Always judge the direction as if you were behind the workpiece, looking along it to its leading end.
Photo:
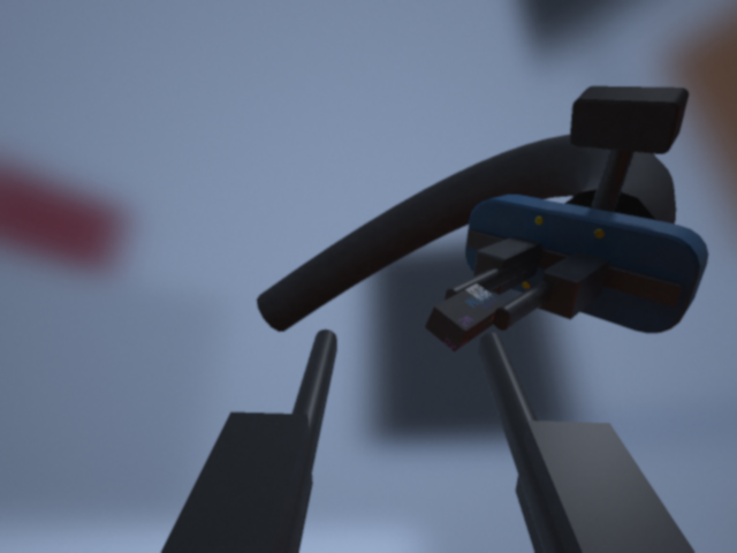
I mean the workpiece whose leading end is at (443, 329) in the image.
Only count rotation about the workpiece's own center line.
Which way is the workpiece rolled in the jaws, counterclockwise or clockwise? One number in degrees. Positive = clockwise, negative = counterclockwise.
-18
